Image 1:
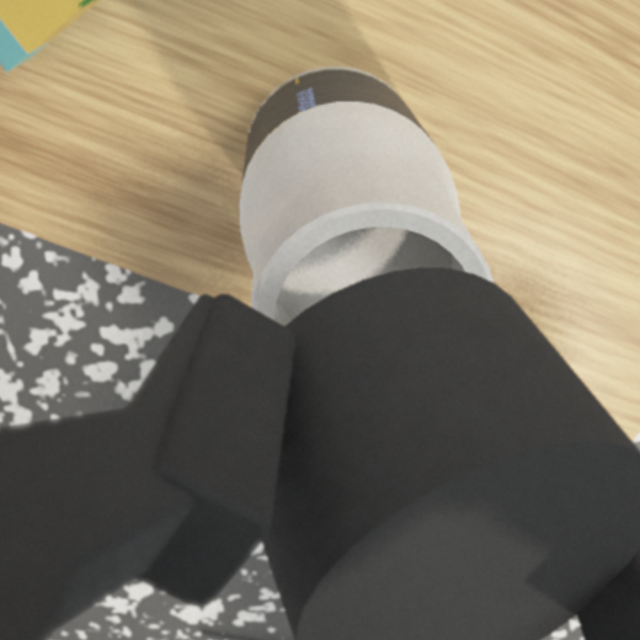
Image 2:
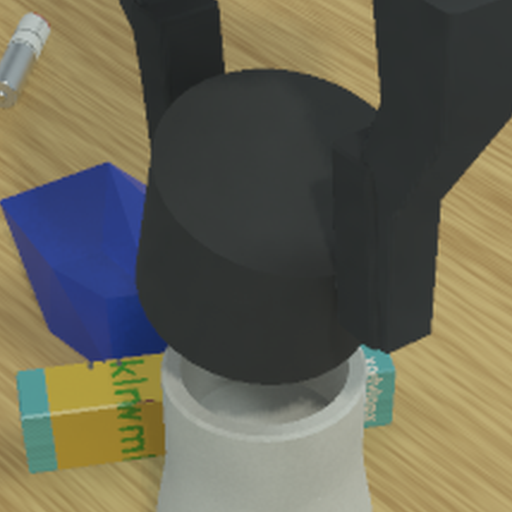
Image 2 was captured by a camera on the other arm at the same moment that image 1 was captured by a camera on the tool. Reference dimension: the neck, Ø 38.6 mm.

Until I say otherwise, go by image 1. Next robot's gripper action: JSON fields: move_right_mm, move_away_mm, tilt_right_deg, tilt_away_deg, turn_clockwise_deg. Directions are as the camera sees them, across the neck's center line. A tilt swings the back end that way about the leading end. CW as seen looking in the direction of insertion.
{"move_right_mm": 1.0, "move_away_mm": -1.0, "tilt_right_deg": -11, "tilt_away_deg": -11, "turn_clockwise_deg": 0}
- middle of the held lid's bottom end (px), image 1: (389,404)
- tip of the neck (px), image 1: (376,321)
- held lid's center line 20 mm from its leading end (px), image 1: (450,515)
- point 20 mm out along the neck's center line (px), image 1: (394,394)
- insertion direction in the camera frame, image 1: [-0.09, -0.40, 0.91]
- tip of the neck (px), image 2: (264,365)
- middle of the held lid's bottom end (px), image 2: (257,283)
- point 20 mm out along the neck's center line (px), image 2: (264,282)
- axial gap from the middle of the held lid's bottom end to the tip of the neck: 20.5 mm
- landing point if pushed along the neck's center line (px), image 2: (258,368)
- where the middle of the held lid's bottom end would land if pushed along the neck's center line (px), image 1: (371,329)
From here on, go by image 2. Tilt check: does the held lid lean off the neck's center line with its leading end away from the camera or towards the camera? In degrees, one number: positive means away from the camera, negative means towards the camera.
13.3
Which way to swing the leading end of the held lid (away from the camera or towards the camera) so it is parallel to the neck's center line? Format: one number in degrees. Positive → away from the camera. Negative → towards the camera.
-13.3
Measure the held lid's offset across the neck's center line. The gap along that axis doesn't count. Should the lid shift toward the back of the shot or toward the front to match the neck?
Toward the back
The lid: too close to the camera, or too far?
Too close
